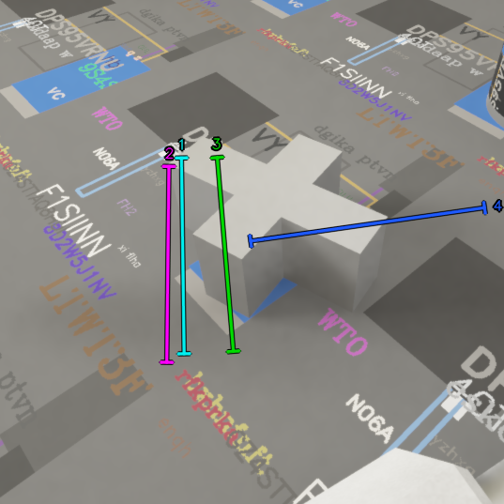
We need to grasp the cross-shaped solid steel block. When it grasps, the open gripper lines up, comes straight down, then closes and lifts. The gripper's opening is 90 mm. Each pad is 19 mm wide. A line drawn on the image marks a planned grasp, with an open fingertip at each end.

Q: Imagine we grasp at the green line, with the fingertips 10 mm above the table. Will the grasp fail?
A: No
